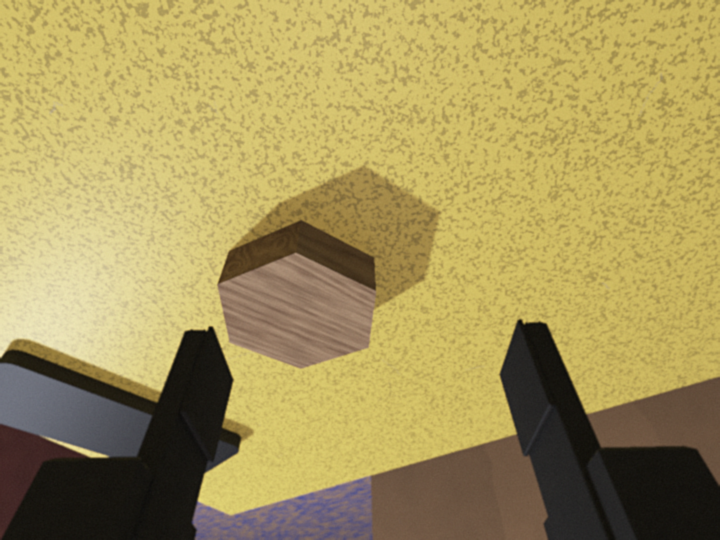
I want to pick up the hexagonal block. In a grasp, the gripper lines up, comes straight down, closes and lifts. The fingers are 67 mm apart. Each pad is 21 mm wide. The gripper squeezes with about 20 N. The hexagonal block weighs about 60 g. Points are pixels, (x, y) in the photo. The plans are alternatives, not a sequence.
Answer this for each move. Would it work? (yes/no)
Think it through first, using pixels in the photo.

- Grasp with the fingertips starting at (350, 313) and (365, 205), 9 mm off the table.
Way in: a finger hits the hexagonal block at (329, 333).
Answer: no

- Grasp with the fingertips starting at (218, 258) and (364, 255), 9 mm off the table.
Way in: a finger hits the hexagonal block at (366, 292).
Answer: no
